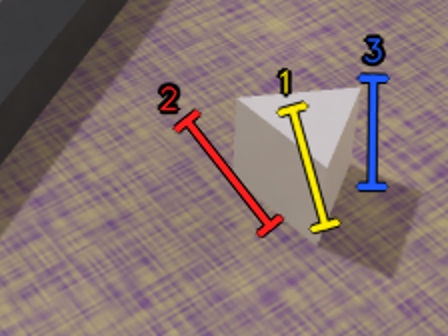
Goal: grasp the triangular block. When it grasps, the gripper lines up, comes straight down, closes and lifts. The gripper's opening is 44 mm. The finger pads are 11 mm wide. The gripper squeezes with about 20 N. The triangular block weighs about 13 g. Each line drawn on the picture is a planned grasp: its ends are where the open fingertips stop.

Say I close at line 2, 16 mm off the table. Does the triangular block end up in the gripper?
No.
